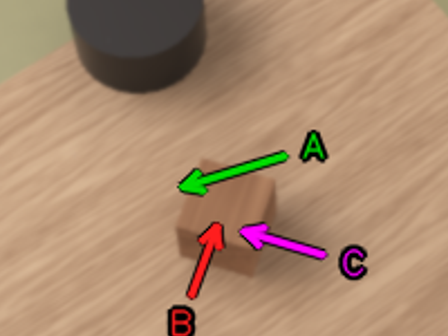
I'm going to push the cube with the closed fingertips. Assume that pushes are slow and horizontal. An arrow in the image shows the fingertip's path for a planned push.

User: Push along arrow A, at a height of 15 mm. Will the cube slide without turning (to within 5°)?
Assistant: No
